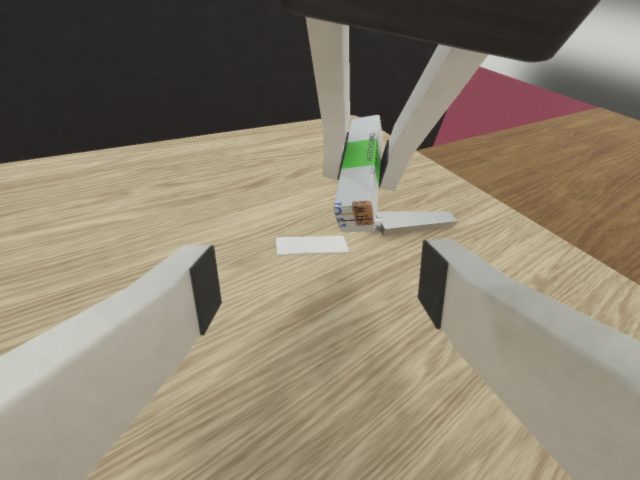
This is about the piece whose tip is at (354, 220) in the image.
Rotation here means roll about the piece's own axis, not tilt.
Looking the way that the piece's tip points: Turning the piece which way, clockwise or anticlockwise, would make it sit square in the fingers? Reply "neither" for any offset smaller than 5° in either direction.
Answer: Anticlockwise
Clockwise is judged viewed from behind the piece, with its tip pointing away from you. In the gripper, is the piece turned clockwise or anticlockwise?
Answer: Clockwise
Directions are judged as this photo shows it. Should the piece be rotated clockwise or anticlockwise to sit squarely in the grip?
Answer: Clockwise
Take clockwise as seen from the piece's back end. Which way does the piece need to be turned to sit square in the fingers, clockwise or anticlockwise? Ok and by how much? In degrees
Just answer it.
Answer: Anticlockwise, 22°
